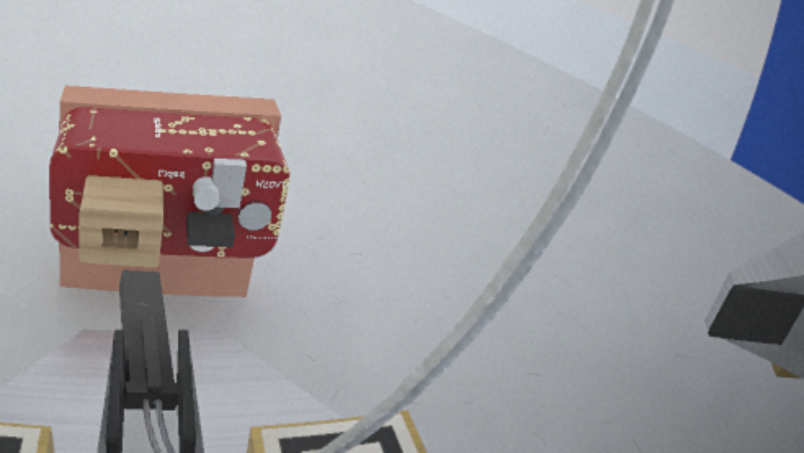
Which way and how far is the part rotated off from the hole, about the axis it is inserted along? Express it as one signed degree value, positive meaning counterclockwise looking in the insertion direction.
-5°

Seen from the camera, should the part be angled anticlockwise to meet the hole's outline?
Yes

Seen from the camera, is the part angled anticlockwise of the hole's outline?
No

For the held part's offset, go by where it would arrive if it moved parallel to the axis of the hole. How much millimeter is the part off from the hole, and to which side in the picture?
4.1 mm to the right

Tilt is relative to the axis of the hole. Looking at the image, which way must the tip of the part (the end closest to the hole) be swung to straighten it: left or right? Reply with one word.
right

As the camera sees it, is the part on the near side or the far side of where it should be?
the far side

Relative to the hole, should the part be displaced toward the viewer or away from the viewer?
Toward the viewer

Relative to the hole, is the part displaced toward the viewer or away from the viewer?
Away from the viewer

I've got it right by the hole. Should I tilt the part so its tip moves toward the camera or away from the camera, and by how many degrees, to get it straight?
Tip away from the camera, 4°

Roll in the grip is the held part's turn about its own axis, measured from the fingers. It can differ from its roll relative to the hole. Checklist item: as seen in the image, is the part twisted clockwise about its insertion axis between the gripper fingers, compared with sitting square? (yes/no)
Yes

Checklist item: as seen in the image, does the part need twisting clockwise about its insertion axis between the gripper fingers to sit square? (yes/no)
No
